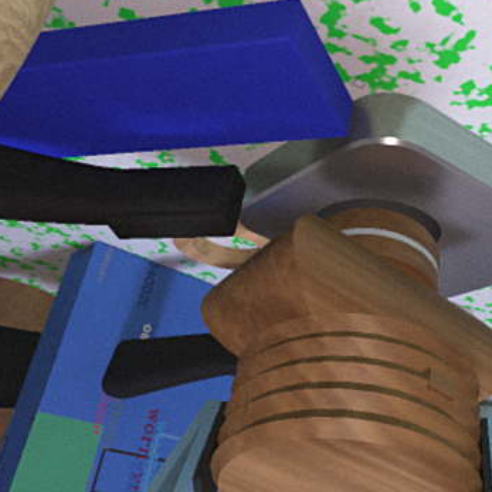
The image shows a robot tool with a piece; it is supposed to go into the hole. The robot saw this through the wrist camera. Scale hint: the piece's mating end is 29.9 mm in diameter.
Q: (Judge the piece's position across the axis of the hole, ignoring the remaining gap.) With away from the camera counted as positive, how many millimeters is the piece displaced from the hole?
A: -5.9 mm
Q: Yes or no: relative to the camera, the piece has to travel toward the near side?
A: No
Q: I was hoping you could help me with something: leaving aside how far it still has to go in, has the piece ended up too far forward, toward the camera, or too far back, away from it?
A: forward
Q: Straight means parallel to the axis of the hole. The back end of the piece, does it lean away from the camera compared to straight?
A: No
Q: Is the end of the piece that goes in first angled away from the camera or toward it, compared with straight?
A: away
